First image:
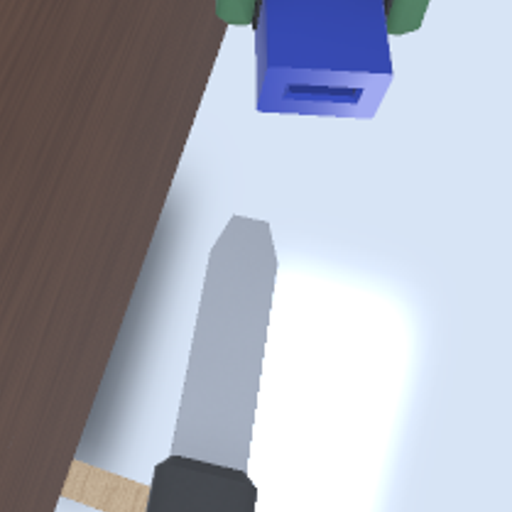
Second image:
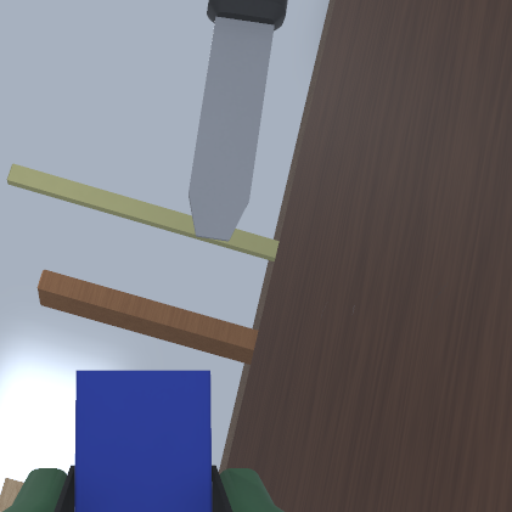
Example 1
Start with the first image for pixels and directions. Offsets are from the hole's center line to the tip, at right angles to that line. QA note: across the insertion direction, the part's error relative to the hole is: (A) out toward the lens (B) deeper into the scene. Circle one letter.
B

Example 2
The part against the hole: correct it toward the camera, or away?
toward the camera

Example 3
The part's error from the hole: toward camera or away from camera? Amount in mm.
Away from camera, 1 mm.

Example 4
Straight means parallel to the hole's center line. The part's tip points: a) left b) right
b

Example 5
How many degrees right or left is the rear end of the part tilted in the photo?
9° left.

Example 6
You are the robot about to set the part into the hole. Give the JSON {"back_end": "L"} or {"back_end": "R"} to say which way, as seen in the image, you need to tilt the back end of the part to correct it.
{"back_end": "R"}

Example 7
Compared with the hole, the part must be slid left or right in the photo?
Right

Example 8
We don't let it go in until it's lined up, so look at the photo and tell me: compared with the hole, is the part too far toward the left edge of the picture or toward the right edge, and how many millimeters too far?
Toward the left edge, 14 mm
